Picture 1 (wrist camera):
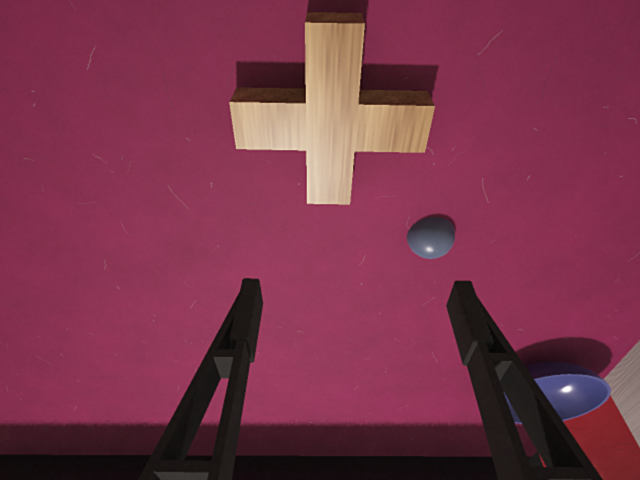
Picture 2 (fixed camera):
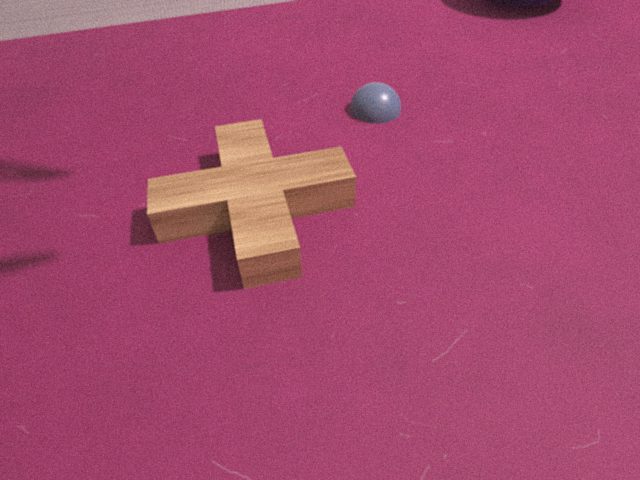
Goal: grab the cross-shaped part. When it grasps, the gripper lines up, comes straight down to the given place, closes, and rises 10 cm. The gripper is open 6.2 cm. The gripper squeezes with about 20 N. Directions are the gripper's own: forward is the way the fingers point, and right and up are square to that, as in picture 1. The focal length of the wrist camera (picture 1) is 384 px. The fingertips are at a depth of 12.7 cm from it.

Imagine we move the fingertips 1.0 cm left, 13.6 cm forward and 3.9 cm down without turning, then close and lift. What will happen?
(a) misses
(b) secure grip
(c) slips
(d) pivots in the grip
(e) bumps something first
b
